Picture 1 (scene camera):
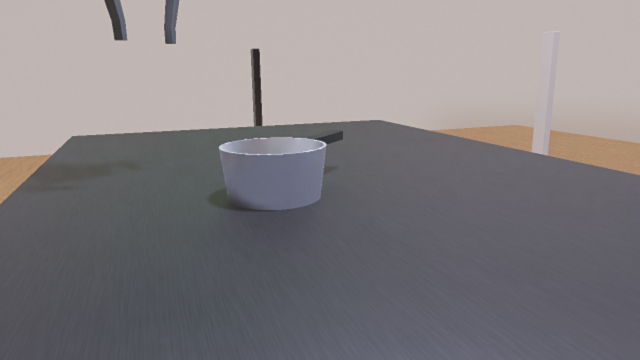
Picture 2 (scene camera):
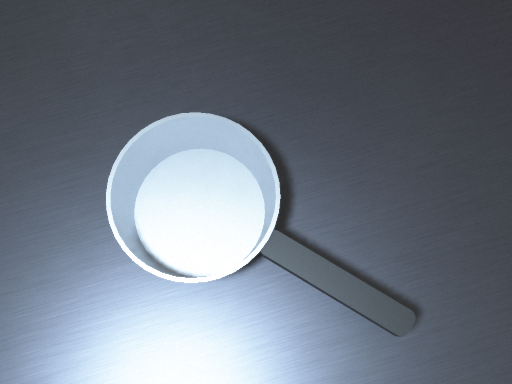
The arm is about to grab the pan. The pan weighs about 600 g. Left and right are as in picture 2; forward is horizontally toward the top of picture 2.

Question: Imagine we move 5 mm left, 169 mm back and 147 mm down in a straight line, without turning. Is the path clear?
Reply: Yes
